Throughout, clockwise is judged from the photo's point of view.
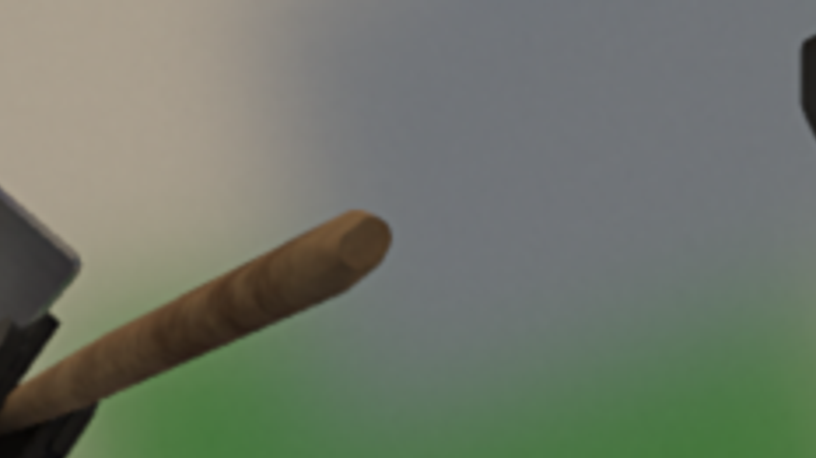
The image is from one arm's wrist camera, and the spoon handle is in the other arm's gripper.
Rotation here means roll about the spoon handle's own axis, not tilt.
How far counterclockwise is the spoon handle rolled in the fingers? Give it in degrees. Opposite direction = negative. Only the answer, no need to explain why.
-16
